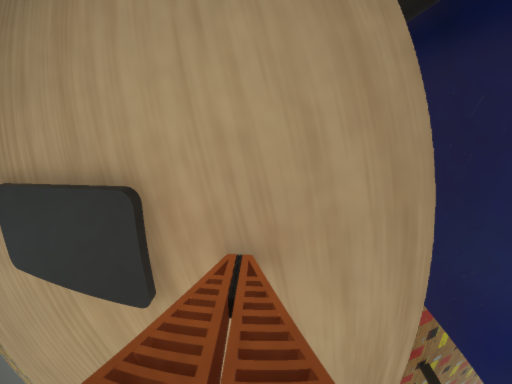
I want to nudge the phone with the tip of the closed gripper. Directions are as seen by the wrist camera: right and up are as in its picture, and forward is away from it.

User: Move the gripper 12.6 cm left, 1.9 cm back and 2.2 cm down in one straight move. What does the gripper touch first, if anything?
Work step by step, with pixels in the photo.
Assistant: Path of the gripper's tip: (239, 263) to (47, 284)
Height above the table: 0.4 cm to 3.0 cm
Nothing is in the way.
Answer: Nothing
